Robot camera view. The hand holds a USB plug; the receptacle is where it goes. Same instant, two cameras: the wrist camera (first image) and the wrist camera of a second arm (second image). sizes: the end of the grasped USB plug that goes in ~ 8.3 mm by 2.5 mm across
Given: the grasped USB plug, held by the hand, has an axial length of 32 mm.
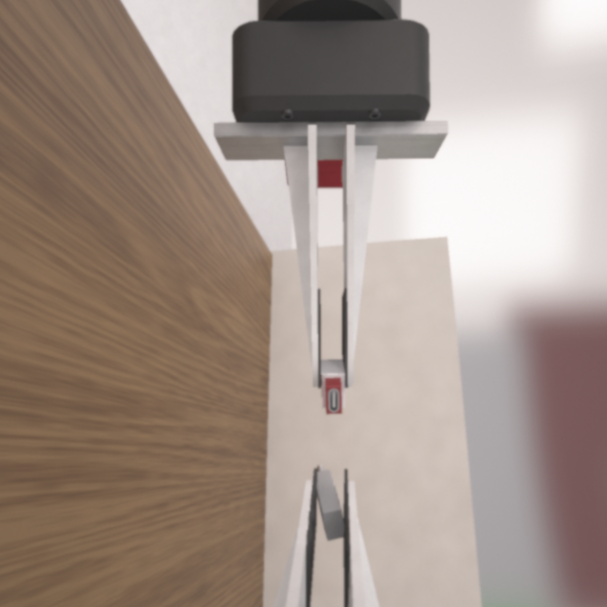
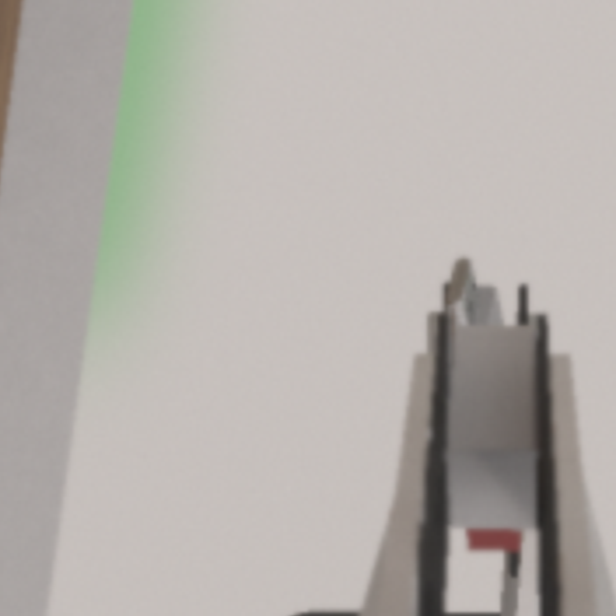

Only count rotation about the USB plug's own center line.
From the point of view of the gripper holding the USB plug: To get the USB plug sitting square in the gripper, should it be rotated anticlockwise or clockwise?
clockwise

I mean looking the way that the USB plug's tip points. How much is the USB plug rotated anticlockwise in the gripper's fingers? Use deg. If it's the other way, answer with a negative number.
+9

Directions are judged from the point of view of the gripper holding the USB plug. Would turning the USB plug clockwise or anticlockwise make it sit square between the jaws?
clockwise

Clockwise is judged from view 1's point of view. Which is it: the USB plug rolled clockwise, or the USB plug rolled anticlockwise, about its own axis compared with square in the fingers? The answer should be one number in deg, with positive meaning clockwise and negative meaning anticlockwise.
-9

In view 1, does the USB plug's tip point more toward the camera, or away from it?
away
